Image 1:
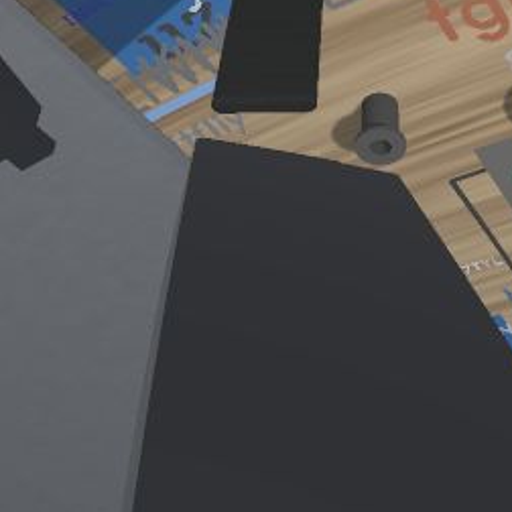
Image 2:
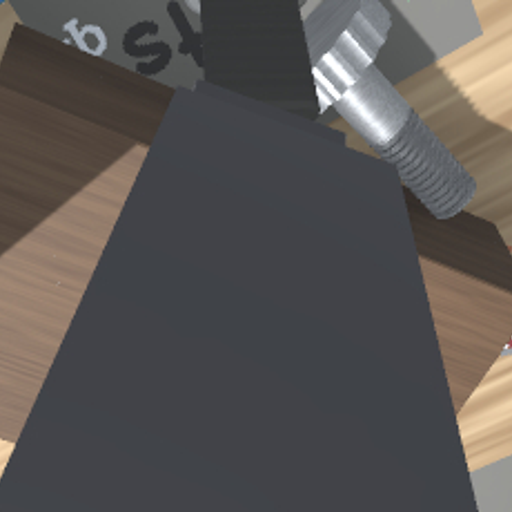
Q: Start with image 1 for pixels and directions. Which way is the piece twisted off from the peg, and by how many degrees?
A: Clockwise, 18°
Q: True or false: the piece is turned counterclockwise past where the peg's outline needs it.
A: False
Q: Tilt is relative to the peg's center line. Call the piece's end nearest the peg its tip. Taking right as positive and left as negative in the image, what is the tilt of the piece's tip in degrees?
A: -7°
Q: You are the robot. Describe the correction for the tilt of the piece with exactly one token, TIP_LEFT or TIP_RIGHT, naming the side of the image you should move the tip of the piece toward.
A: TIP_RIGHT
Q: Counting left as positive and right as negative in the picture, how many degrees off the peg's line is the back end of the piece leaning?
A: -7°
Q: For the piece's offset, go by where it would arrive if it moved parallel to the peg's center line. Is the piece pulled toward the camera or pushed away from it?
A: pushed
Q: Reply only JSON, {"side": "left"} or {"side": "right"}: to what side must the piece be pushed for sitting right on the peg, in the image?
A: {"side": "left"}
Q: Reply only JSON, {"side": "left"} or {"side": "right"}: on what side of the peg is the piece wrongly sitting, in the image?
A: {"side": "right"}
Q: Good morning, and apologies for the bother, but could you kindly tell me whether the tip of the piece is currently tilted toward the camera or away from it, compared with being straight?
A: Away
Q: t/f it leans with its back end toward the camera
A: true
